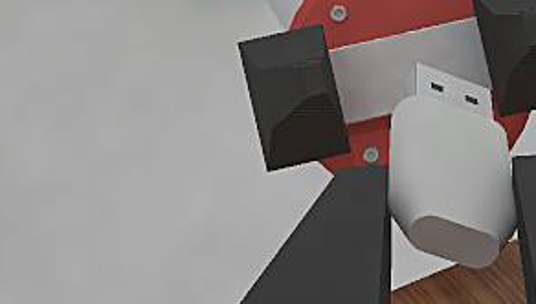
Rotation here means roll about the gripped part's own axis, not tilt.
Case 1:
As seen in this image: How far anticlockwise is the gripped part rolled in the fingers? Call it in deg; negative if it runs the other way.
-26

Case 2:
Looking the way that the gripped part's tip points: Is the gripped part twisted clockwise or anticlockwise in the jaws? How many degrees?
Clockwise, 26 deg

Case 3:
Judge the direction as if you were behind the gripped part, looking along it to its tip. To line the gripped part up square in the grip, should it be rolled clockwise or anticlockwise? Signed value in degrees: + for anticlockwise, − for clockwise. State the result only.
26

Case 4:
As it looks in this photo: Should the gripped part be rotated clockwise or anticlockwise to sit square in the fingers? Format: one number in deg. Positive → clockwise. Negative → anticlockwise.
-26
